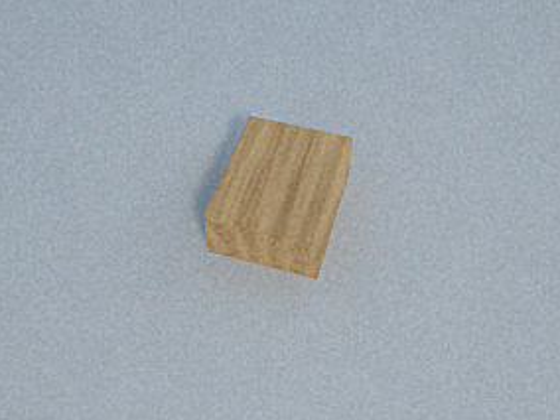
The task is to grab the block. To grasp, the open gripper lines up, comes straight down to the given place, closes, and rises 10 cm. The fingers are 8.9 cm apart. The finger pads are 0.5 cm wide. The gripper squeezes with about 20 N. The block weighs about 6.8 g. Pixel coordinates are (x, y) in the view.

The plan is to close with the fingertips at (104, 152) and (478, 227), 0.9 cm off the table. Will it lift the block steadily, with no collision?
Yes.
